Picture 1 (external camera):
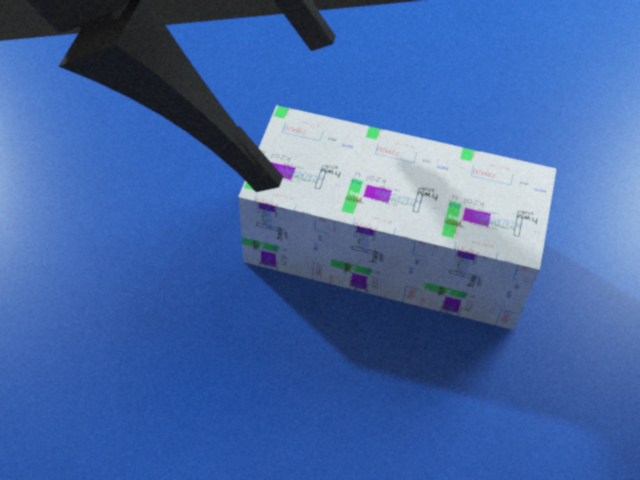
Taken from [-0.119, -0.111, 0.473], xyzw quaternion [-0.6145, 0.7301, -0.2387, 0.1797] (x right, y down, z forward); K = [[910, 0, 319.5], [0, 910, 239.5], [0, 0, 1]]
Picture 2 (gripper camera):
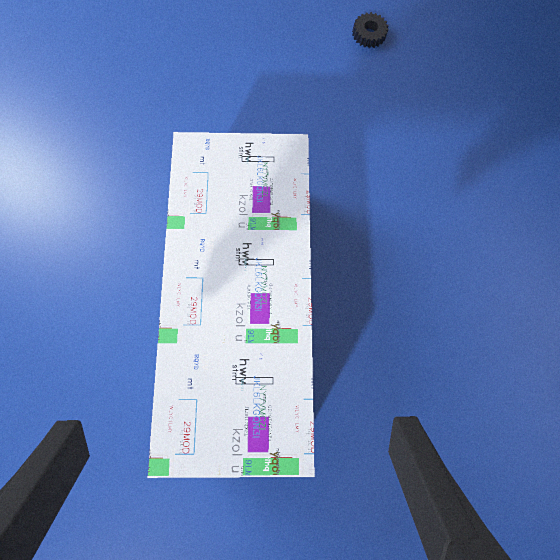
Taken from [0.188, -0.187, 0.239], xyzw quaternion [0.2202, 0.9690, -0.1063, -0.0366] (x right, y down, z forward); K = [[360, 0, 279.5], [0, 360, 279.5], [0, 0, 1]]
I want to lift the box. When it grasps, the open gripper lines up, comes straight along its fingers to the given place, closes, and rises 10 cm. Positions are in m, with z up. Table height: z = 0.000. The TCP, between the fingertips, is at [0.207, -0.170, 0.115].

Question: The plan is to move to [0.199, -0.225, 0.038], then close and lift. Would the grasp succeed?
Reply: Yes

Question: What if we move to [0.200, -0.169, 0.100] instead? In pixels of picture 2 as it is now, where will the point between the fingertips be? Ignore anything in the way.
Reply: [263, 420]

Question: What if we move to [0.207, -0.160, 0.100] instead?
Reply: [254, 453]

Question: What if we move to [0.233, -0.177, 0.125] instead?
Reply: [144, 461]
